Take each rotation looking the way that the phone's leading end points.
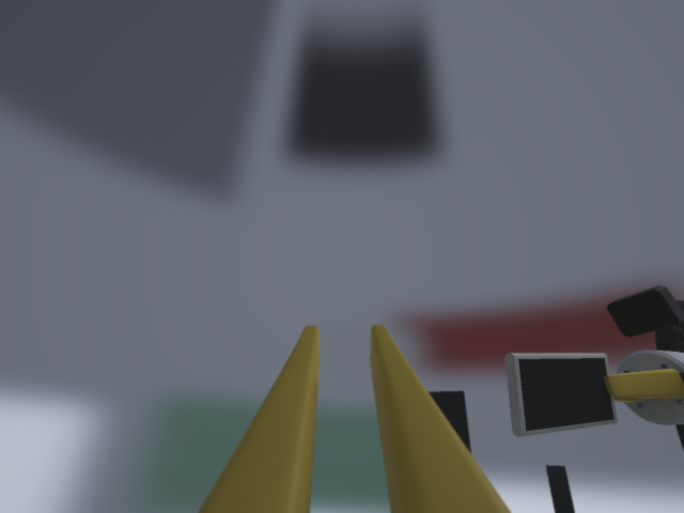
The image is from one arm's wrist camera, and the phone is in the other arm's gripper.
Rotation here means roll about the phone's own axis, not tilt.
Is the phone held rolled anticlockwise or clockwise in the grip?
Anticlockwise
